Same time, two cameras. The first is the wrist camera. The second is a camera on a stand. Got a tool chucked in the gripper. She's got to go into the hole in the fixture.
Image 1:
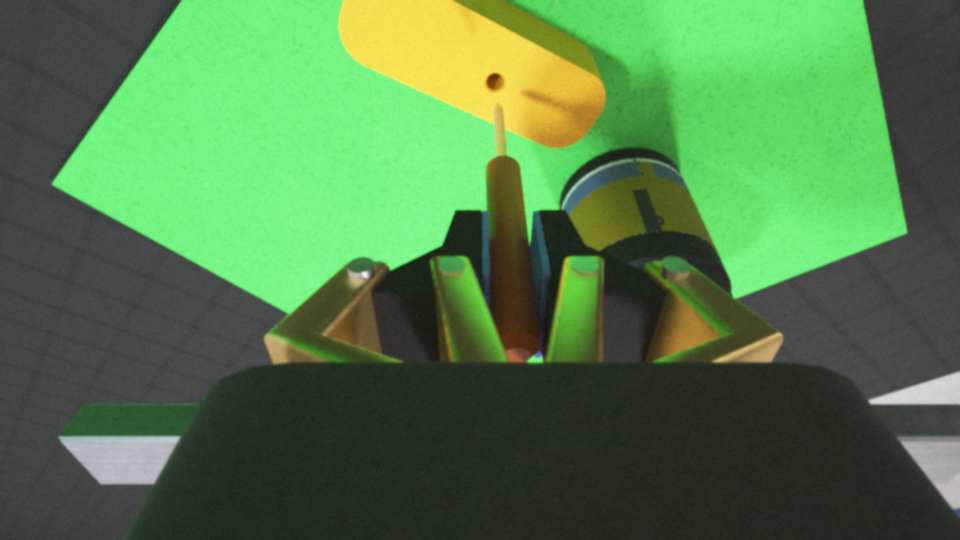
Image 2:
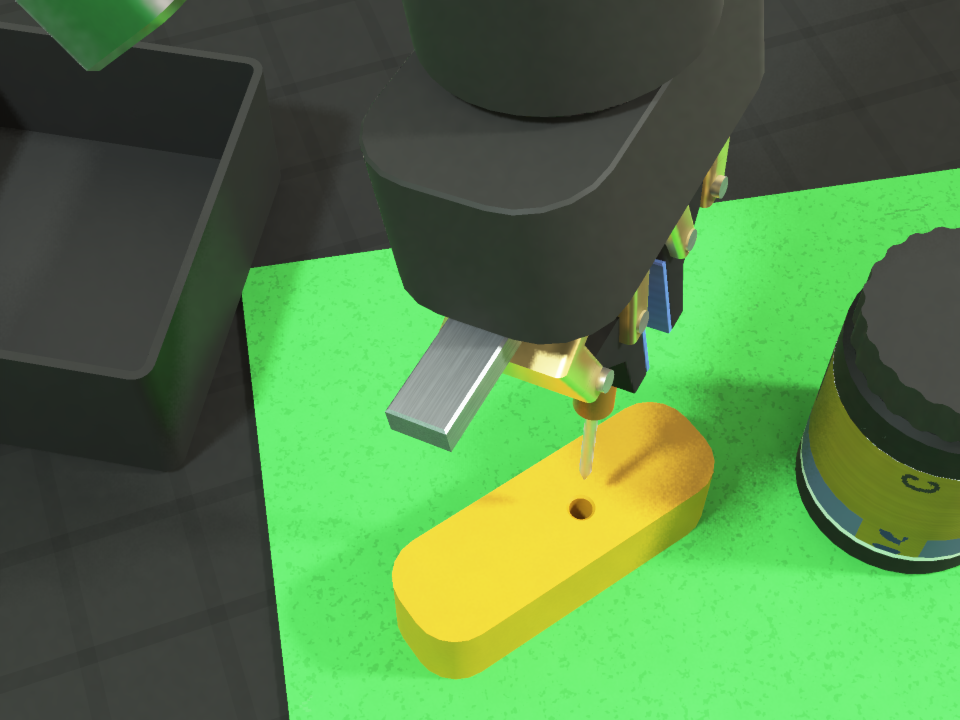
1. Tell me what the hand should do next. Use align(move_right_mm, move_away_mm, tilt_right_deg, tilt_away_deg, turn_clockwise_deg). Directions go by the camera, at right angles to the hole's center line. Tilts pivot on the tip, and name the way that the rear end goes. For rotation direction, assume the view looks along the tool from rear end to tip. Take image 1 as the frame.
align(-0.6, 0.3, -1, 0, 0)

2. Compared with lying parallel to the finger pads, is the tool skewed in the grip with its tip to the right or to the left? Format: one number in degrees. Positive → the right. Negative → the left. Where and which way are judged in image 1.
-1

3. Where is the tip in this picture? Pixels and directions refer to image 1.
(497, 103)

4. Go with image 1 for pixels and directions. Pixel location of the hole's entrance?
(495, 82)

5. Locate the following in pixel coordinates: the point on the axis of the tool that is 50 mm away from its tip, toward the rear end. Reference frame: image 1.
(505, 208)

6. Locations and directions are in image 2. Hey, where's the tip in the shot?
(584, 479)

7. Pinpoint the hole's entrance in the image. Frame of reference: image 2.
(580, 507)

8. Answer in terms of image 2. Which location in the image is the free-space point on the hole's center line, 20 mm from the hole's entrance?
(585, 469)

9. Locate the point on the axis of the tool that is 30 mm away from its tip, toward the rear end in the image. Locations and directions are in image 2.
(592, 414)

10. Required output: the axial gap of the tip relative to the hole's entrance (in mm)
14 mm

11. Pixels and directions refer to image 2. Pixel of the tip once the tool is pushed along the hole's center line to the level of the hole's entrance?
(580, 505)

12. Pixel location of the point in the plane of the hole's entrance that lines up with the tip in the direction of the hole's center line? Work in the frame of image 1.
(496, 81)
